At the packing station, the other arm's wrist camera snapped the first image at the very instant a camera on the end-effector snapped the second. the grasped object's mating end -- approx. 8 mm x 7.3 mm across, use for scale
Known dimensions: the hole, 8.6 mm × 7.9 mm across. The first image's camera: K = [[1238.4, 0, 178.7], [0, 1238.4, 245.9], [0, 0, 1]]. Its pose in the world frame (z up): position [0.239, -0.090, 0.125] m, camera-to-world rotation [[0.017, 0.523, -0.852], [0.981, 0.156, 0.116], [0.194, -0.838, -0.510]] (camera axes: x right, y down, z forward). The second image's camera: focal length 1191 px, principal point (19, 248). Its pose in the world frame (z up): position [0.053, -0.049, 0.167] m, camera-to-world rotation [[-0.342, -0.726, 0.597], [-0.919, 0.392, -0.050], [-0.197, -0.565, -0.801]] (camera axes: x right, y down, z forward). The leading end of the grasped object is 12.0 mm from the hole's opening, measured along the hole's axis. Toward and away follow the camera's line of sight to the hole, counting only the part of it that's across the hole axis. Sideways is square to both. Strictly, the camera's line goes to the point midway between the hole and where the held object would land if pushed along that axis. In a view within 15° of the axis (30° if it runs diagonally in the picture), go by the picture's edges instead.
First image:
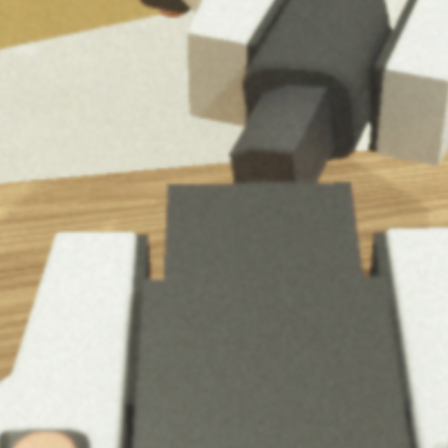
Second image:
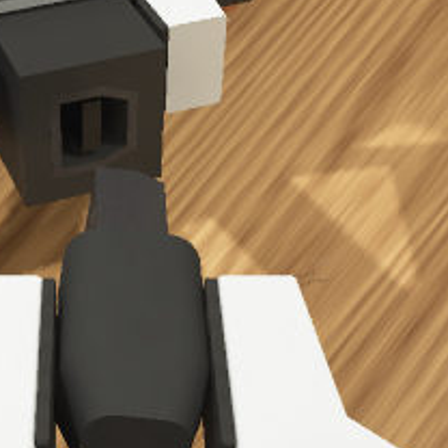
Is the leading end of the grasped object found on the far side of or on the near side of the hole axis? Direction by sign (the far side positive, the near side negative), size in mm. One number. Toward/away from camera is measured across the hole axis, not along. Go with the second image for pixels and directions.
0
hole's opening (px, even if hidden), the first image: (258, 253)
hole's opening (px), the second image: (94, 129)
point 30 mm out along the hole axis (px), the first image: (251, 72)
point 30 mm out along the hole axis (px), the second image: (205, 301)
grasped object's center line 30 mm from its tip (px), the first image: (343, 30)
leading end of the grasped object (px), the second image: (125, 199)

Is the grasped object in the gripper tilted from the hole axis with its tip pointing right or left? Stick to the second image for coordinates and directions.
right

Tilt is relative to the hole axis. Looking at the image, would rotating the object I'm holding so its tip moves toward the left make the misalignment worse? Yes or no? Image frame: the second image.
No
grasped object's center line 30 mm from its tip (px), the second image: (132, 418)
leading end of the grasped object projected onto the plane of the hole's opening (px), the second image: (86, 138)
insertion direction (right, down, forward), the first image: [-0.02, 0.68, -0.74]
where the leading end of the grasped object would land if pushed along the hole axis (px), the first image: (268, 259)

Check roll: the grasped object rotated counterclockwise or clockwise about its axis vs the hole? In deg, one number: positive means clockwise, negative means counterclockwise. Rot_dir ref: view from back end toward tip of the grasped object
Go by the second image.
8

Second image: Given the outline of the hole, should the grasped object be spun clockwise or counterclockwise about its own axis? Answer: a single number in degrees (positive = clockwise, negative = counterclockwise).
-8
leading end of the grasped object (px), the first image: (264, 180)
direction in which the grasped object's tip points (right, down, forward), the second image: [0.05, -0.65, 0.76]
